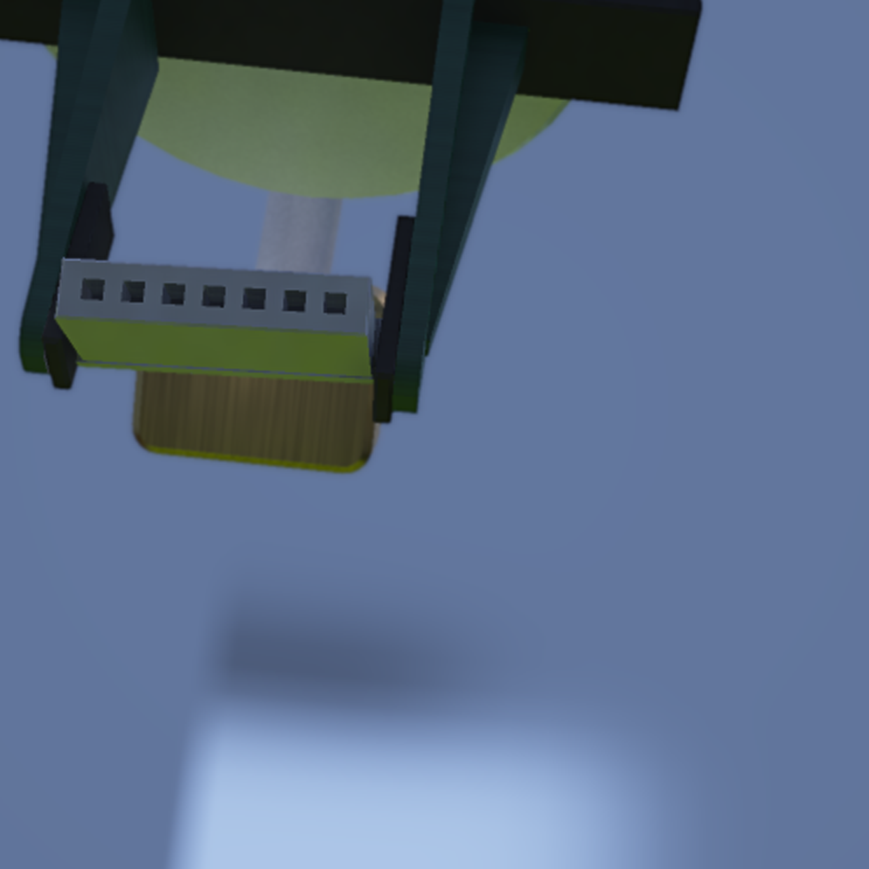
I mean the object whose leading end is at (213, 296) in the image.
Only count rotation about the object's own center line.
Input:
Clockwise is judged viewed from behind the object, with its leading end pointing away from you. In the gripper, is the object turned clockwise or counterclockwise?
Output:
Clockwise
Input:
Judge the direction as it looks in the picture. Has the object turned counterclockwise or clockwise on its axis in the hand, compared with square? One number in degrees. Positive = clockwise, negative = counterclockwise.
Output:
-3
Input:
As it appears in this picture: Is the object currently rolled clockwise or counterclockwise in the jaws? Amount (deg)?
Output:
Counterclockwise, 3°
